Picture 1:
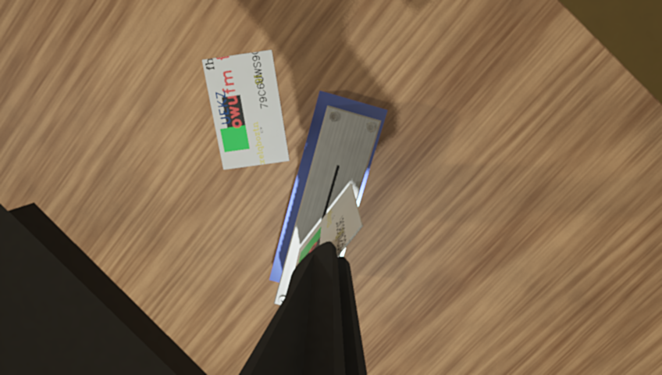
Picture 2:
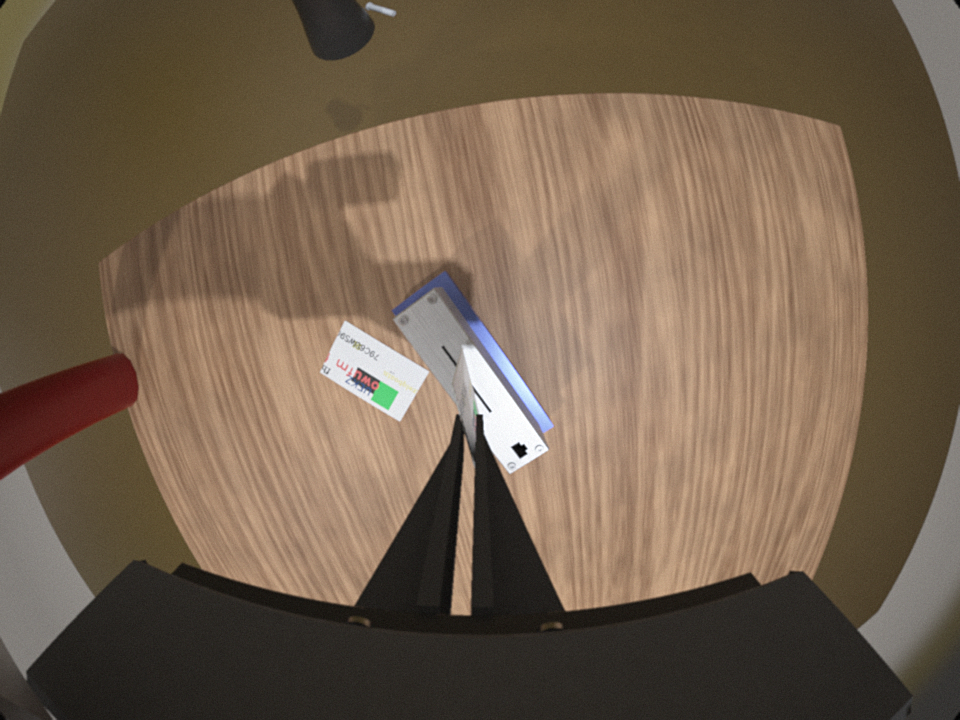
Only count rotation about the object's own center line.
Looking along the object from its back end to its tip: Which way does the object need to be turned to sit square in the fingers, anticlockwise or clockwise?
Clockwise

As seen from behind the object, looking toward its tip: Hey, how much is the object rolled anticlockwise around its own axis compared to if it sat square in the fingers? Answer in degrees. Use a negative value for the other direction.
13.6

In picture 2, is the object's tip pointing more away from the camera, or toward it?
Away
